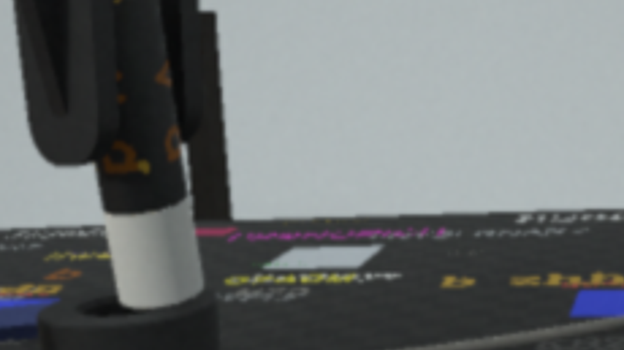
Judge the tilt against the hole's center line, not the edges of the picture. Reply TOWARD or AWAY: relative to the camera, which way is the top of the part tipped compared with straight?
TOWARD
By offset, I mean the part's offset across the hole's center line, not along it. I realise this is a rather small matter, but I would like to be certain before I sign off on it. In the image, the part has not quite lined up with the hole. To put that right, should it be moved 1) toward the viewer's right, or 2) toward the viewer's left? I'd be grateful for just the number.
2
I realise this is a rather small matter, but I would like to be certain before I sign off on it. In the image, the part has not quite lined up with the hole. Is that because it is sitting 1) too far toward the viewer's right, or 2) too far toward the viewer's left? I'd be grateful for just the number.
1
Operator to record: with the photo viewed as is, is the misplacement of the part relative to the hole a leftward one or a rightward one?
Rightward
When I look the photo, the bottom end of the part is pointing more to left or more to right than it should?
right
